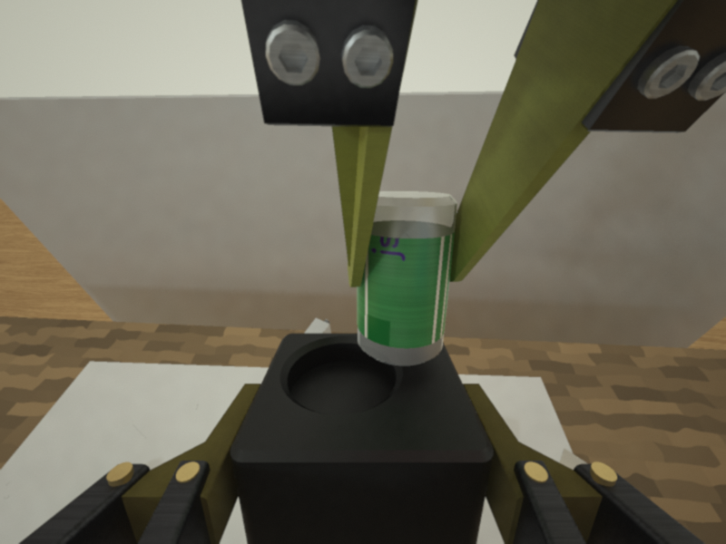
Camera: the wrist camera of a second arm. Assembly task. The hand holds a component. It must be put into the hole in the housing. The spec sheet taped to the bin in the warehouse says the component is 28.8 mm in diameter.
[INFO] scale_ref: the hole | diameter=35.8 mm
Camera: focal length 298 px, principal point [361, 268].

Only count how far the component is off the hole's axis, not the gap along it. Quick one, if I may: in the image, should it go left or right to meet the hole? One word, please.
left
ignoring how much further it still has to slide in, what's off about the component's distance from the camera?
it's too far
